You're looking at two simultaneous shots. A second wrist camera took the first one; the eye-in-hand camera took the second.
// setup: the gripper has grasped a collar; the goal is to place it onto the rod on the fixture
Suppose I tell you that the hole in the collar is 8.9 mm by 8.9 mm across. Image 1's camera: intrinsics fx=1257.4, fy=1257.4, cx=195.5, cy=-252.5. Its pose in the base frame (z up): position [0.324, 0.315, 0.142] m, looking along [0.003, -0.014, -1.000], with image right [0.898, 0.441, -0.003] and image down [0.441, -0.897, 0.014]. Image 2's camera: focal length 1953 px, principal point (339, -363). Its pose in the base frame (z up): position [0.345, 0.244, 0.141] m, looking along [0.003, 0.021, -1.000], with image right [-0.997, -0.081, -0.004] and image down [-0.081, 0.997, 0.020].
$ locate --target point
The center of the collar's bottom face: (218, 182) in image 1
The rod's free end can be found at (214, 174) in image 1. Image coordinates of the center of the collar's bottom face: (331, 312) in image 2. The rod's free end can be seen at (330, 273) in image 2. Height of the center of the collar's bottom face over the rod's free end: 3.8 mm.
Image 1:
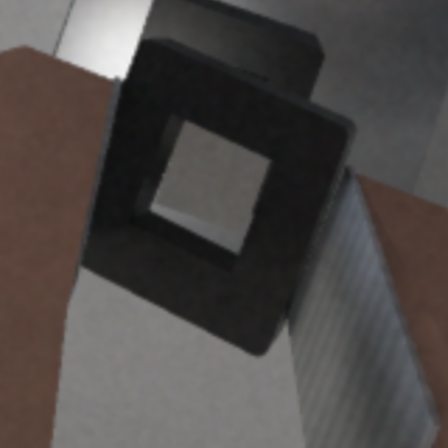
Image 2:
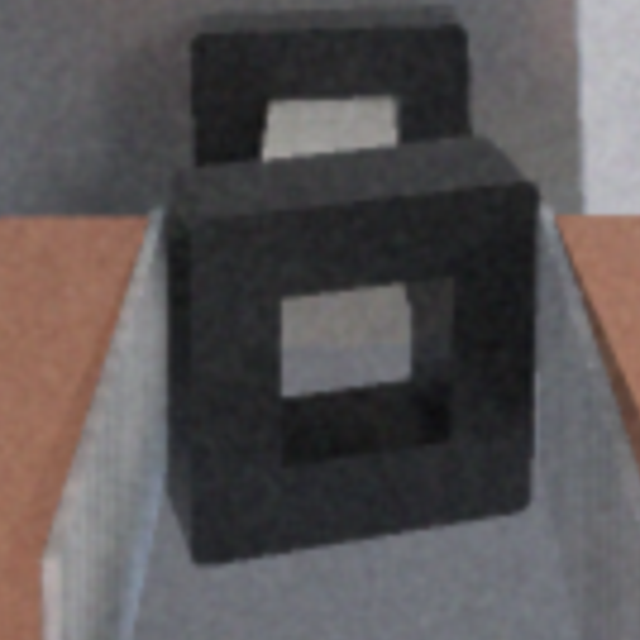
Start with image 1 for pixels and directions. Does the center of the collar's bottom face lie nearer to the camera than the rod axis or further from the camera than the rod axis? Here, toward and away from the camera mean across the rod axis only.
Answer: nearer
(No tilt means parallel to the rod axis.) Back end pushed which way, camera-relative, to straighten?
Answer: Away from the camera.
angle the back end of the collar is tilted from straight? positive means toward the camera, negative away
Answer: +14°
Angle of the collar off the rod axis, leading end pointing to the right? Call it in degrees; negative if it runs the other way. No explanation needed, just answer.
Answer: 13
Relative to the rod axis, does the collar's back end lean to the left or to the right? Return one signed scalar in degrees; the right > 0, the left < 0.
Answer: -13
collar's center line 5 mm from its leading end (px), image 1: (204, 189)
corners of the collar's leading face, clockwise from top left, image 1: (161, 34), (360, 123), (278, 340), (79, 239)
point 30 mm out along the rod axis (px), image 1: (220, 346)
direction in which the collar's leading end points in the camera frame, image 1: [0.23, 0.21, 0.95]
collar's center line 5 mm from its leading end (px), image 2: (359, 358)
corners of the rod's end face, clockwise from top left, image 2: (255, 203), (401, 198), (406, 343), (260, 348)
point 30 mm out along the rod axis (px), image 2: (324, 534)
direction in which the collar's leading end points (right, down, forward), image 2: [-0.29, -0.14, 0.95]
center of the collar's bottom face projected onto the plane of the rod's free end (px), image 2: (332, 287)
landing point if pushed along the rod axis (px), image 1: (217, 166)
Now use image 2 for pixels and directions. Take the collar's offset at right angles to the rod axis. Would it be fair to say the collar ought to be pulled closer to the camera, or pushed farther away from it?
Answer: pulled
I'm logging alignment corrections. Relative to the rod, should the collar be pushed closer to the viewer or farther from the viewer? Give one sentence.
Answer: It should be pushed closer to the viewer.
